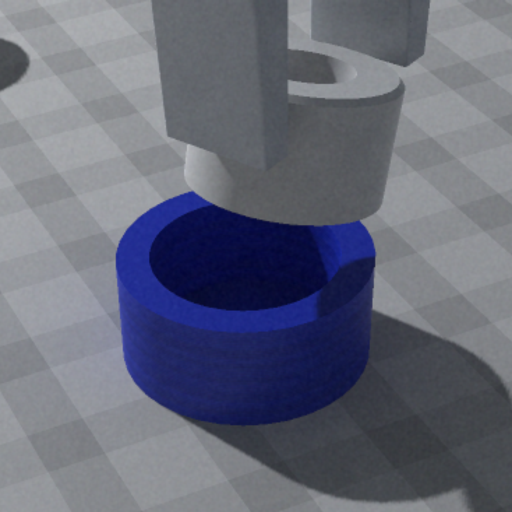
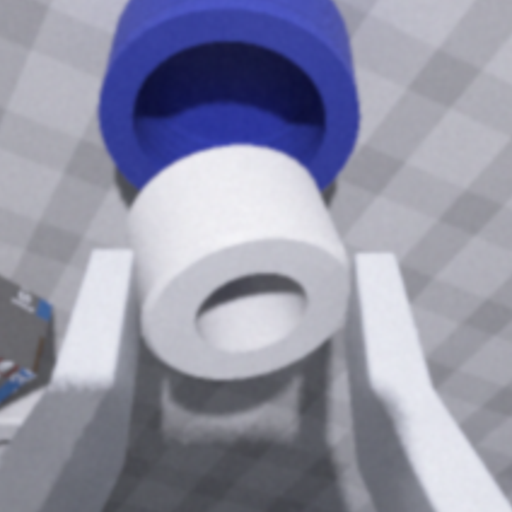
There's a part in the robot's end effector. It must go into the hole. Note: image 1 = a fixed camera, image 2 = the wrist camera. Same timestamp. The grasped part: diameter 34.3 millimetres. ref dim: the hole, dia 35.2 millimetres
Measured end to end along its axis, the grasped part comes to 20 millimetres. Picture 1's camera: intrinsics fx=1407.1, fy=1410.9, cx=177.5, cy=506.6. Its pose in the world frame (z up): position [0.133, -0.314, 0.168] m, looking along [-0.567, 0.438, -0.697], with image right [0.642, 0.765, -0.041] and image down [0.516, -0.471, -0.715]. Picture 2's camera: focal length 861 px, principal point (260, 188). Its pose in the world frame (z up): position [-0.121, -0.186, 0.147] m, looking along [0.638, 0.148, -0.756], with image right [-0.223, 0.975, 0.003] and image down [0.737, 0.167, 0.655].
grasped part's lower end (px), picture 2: (224, 225)
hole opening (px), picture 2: (229, 124)
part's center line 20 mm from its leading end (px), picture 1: (301, 68)
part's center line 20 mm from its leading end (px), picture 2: (251, 311)
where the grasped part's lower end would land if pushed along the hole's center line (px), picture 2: (227, 161)

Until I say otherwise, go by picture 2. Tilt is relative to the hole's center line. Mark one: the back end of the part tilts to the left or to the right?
right

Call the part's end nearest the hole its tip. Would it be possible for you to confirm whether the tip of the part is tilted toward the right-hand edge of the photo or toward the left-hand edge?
It is tilted toward the left-hand edge.
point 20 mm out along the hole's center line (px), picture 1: (244, 155)
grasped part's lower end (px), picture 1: (283, 185)
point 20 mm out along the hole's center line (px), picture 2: (226, 197)
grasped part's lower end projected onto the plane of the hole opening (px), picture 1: (282, 269)

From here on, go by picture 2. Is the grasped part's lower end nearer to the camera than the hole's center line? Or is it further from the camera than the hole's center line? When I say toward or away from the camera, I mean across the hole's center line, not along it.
further

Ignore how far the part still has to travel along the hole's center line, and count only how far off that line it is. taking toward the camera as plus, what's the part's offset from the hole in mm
-8.6 mm
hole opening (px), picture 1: (245, 253)
